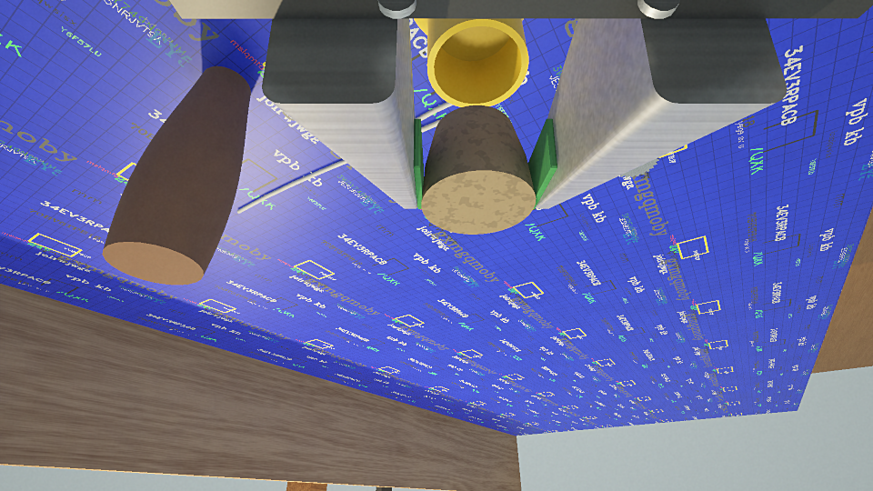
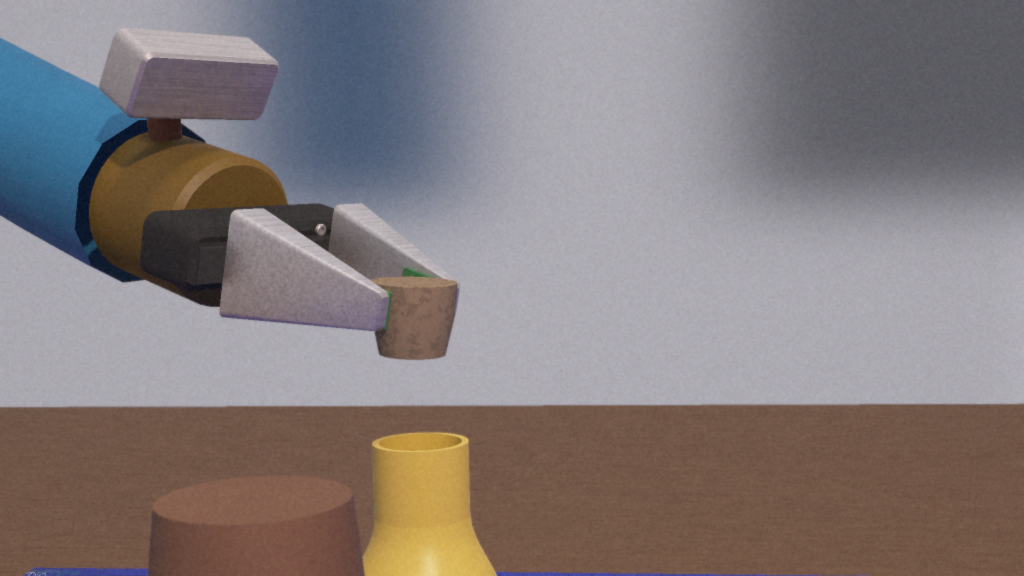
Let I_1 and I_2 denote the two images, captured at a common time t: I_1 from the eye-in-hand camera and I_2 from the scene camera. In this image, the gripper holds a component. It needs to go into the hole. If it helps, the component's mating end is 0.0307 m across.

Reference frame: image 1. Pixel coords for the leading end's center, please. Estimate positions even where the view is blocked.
[473, 135]
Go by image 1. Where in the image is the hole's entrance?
[477, 68]
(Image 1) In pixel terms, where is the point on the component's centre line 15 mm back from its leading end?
[475, 172]
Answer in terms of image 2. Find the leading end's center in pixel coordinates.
[412, 353]
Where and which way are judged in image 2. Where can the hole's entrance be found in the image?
[420, 441]
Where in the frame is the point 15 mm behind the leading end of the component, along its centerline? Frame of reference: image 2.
[413, 314]
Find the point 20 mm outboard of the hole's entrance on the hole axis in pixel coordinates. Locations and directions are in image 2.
[419, 389]
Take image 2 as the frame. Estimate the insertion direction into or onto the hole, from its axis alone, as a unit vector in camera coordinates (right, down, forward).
[0.02, 1.00, 0.09]
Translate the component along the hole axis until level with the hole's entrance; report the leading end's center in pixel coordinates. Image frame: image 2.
[414, 443]
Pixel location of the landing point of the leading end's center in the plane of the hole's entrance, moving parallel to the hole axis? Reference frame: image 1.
[469, 68]
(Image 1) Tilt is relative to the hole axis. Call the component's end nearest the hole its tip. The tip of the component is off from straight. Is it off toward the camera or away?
toward
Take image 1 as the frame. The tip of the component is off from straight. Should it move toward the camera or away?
away
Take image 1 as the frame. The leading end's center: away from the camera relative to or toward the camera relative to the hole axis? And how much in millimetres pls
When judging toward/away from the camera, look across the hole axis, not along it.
toward, 0.5 mm
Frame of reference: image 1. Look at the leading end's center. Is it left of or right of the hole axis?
left
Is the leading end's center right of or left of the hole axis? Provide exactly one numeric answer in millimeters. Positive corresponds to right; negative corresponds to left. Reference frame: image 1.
-3.0
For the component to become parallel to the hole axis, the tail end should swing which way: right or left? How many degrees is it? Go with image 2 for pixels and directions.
left, 3°
